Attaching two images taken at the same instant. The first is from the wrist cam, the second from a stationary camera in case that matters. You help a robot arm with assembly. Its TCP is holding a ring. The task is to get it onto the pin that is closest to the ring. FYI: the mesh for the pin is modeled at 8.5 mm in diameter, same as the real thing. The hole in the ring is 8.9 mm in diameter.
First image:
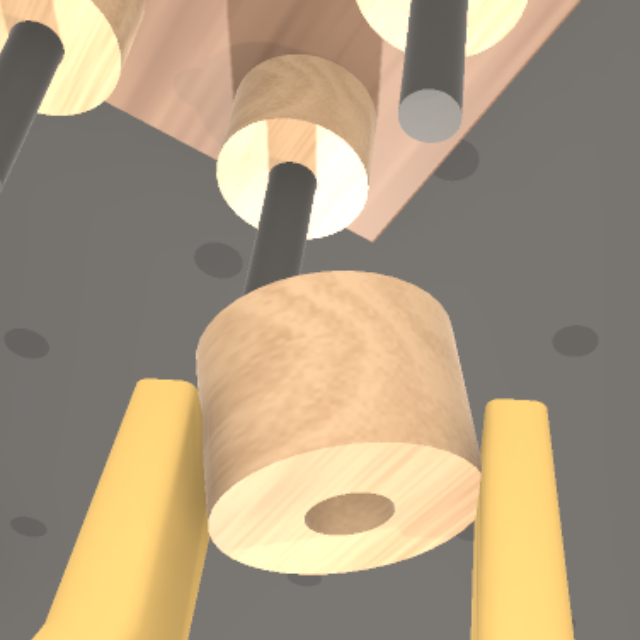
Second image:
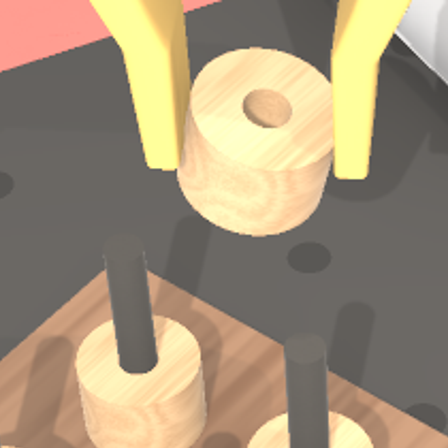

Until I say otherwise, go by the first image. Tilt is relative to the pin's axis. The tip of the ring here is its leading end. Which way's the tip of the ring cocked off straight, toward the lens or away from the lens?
Toward

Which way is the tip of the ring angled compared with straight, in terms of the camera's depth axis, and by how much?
Toward the camera, 6.9°

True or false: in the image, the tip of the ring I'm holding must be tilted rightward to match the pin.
True

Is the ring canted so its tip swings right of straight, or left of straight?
Left

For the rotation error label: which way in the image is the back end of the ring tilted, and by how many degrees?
Right, 13.3°

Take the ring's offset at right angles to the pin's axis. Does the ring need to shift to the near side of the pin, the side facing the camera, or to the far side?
far

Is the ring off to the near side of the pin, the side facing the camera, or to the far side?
near

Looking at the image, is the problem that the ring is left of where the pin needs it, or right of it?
It's left of it.

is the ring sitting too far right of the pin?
no

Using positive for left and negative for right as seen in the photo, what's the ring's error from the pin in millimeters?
+9.0 mm
